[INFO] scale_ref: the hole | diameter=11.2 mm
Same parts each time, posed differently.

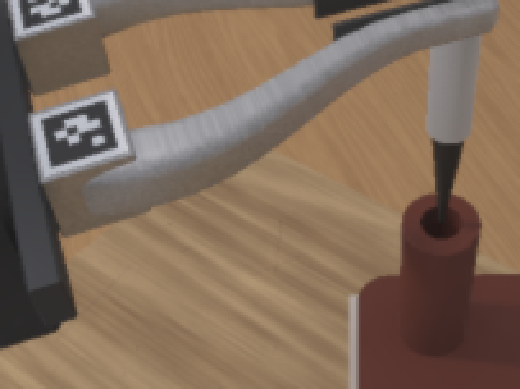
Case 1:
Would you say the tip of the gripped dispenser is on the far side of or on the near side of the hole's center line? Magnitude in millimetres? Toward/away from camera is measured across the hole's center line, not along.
0.0 mm

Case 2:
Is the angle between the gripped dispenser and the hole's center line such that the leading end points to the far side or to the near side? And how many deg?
0 degrees
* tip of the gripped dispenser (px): [441, 220]

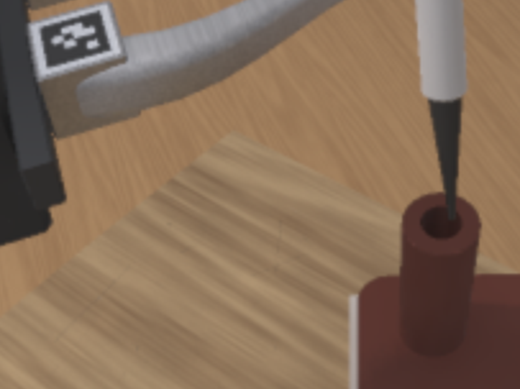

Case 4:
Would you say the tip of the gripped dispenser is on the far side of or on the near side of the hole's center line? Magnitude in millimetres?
near side, 4.9 mm

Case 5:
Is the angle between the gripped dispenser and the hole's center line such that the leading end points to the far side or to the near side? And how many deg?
near side, 19 degrees
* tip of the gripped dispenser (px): [452, 218]

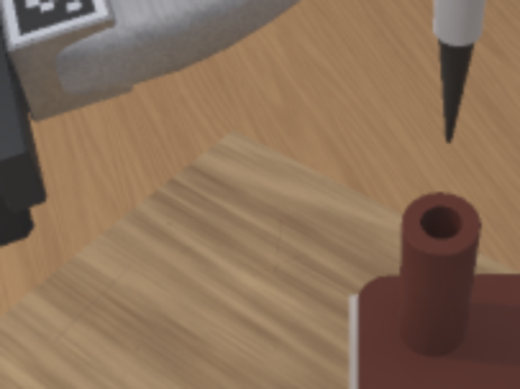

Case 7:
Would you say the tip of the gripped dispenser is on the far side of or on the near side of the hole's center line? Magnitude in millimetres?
far side, 3.8 mm

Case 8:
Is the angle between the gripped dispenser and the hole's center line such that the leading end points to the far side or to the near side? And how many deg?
0 degrees
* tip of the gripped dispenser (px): [448, 140]

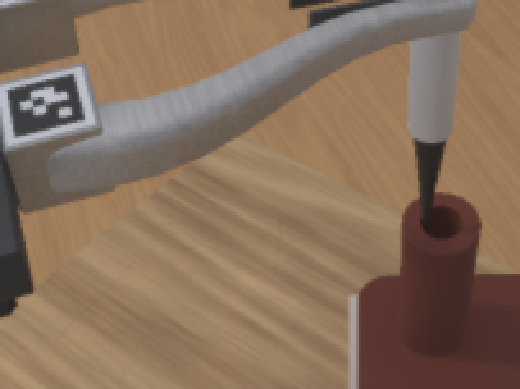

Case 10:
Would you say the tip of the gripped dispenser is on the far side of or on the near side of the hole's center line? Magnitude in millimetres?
near side, 1.4 mm

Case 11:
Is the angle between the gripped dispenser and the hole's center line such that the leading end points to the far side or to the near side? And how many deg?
0 degrees
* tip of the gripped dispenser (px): [425, 220]

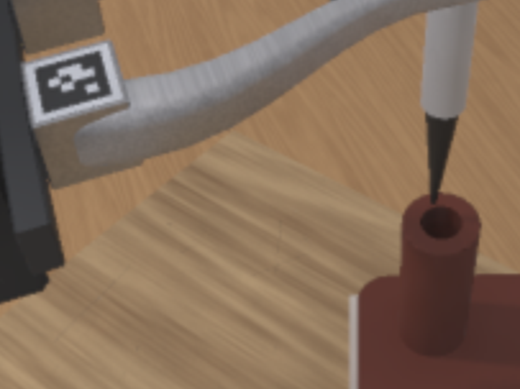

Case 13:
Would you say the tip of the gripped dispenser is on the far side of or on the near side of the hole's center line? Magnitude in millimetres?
far side, 2.0 mm

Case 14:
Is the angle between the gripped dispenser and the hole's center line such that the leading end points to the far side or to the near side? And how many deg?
near side, 2 degrees
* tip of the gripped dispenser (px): [433, 201]

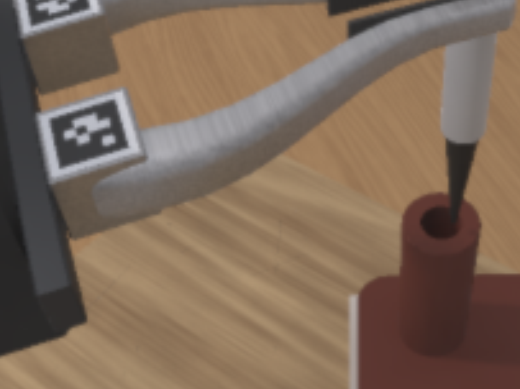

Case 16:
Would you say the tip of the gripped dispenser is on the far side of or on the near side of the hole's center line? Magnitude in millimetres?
near side, 2.3 mm

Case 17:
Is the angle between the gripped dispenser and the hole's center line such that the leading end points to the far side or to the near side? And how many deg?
0 degrees
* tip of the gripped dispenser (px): [453, 221]

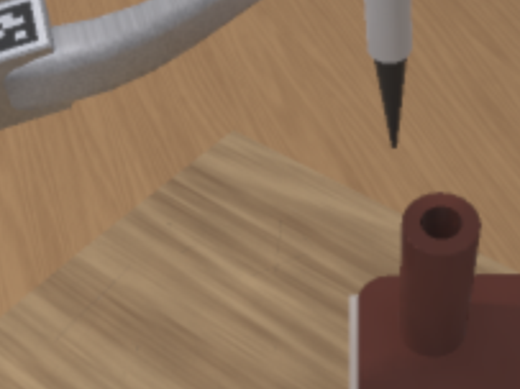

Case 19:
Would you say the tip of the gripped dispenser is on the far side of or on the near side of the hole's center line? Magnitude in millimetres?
far side, 16.7 mm

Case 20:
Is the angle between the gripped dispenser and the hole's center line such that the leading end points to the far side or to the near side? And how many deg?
far side, 1 degree
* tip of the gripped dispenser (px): [394, 146]

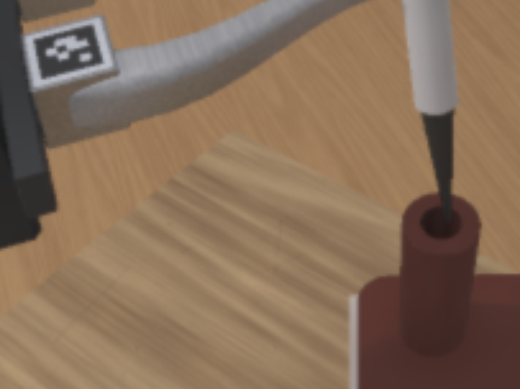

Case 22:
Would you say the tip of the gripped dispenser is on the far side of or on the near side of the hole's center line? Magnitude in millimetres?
far side, 0.3 mm

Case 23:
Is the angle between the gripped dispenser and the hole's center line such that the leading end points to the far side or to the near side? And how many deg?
near side, 16 degrees
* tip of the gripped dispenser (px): [448, 221]
